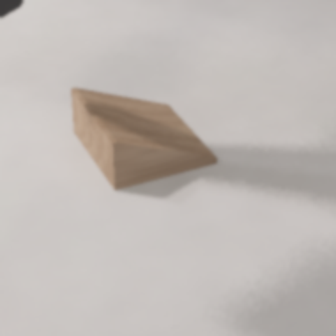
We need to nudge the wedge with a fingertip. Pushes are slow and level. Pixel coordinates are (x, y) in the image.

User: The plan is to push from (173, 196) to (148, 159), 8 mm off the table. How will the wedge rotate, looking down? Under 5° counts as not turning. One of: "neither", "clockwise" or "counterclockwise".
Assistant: neither
